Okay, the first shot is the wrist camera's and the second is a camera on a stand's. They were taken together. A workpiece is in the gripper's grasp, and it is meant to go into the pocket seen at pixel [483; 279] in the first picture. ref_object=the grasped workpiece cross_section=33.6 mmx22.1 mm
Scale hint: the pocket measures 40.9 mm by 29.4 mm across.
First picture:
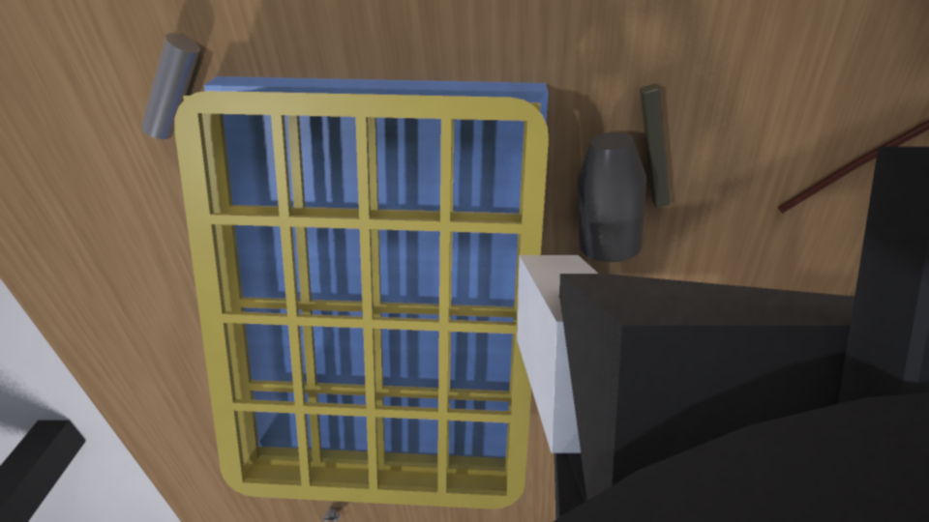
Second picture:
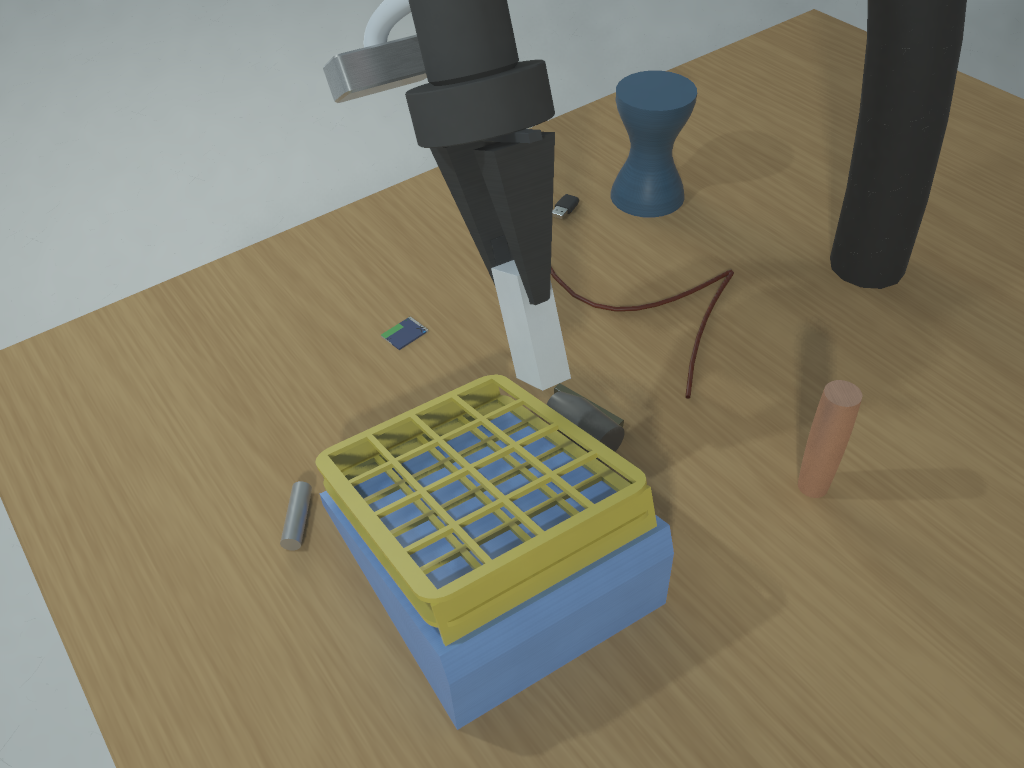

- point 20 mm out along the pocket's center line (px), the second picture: (513, 394)
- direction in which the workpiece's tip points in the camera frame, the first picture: [0.00, -0.20, 0.98]
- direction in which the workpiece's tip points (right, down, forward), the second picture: [0.21, 0.90, 0.39]

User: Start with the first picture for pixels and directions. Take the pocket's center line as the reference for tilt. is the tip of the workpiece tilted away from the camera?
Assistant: yes

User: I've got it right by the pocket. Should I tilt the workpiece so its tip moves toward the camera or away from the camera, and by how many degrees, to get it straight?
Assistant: Tip toward the camera, 5.0°
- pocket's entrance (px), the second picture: (519, 420)
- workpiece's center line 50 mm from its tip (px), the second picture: (527, 307)
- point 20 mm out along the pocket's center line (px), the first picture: (483, 296)
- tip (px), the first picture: (547, 298)
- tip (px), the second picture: (543, 378)
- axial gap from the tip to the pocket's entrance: 21 mm

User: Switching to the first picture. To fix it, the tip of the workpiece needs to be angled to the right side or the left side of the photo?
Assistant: It needs to be angled to the right side.

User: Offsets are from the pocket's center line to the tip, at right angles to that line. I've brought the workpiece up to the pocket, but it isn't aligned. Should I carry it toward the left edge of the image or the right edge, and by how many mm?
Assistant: The left edge, 24 mm
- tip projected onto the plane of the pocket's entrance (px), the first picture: (541, 279)
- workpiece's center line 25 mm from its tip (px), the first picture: (559, 319)
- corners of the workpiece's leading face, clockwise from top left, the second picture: (516, 378), (544, 366), (571, 378), (542, 390)
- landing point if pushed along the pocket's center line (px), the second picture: (549, 405)

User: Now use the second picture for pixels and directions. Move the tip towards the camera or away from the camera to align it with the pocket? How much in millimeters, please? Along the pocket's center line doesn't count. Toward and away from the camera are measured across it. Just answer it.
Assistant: towards, 11 mm

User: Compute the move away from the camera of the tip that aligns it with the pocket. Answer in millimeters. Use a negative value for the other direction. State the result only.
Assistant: -11

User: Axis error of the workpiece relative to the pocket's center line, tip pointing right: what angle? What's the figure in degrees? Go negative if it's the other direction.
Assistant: -0.1

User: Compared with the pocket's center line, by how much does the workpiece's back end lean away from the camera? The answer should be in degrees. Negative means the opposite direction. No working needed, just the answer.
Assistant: +6.1
